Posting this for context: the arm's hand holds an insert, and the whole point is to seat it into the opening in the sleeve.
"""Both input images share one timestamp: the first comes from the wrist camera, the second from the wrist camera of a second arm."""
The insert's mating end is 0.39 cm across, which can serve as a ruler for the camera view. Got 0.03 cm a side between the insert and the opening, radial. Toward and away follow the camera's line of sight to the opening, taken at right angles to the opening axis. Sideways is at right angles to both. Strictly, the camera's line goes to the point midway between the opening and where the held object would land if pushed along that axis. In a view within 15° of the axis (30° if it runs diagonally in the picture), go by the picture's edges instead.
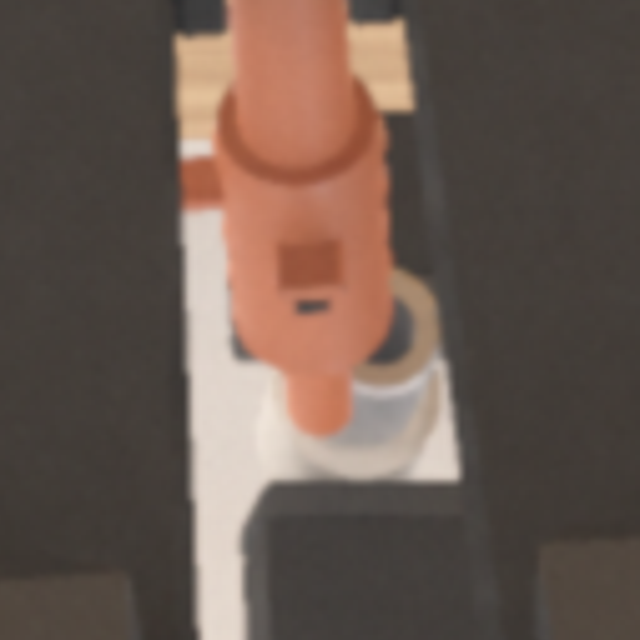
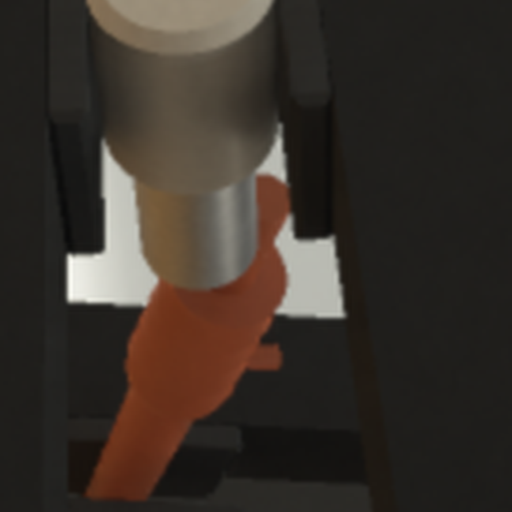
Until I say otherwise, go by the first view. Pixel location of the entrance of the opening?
(379, 328)
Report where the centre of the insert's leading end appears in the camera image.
(320, 407)
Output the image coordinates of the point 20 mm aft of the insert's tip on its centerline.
(303, 208)
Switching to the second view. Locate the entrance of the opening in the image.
(199, 243)
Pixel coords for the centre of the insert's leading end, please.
(265, 196)
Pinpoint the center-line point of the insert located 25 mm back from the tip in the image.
(185, 356)
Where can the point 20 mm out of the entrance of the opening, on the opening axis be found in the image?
(211, 401)
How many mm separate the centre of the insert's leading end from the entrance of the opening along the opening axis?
0.7 mm
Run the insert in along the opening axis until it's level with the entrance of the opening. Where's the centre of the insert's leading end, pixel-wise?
(265, 190)
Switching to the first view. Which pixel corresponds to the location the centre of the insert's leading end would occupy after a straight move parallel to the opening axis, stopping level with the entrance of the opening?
(319, 410)
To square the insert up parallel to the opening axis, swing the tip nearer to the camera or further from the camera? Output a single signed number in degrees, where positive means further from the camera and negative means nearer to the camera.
11
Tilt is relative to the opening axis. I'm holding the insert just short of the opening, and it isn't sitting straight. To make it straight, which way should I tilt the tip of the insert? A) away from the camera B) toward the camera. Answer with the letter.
A
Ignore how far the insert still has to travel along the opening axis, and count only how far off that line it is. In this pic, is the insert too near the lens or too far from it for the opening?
Too near
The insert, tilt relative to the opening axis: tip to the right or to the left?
right
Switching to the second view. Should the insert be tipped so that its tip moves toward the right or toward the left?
Its tip should move toward the left.
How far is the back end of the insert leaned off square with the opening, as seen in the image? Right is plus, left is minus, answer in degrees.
-15°
